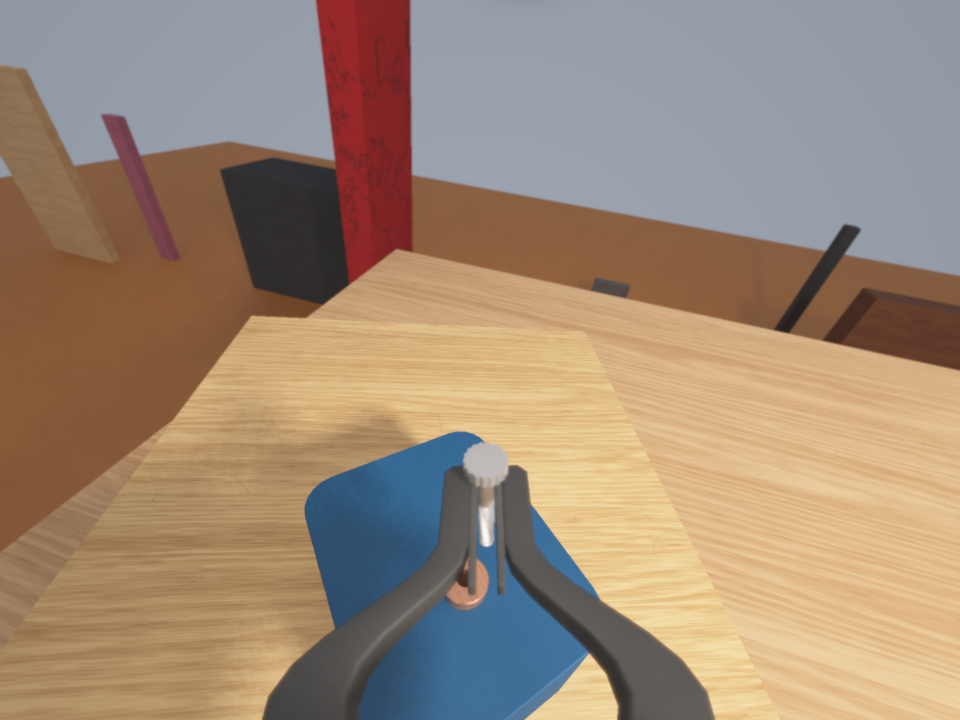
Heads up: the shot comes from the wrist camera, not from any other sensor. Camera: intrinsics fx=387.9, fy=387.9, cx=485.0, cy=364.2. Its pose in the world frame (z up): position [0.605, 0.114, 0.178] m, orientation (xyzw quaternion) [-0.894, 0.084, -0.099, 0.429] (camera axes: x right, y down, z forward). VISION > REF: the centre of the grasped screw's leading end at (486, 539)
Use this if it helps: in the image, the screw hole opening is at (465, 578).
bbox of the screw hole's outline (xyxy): [456, 569, 473, 587]
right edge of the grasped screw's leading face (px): (494, 540)
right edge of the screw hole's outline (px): (473, 580)
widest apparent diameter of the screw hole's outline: 18 px
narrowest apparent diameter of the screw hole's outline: 17 px
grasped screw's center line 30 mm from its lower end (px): (485, 467)
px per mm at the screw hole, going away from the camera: 3.3
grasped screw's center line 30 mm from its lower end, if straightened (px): (501, 468)

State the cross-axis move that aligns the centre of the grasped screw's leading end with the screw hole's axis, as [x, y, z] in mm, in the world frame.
[-2.8, 3.5, 0.0]

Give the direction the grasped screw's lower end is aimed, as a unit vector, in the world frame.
[0.11, -0.03, -0.99]

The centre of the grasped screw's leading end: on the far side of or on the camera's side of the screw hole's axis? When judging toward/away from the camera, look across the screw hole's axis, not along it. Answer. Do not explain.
camera's side

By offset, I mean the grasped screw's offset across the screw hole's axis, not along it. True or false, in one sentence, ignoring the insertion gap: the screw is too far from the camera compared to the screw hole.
False, it is not too far from the camera.

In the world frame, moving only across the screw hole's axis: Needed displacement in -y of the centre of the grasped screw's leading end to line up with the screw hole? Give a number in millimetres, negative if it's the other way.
-3.5

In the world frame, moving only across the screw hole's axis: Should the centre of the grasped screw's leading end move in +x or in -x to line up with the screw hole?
-x

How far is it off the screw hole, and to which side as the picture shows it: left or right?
4.0 mm to the right

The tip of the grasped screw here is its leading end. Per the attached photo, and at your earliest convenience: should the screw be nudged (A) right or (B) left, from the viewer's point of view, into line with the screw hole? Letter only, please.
B

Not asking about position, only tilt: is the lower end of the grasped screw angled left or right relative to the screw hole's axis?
right

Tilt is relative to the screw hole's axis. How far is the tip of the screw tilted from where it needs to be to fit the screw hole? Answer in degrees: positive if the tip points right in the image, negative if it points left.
+6.4°
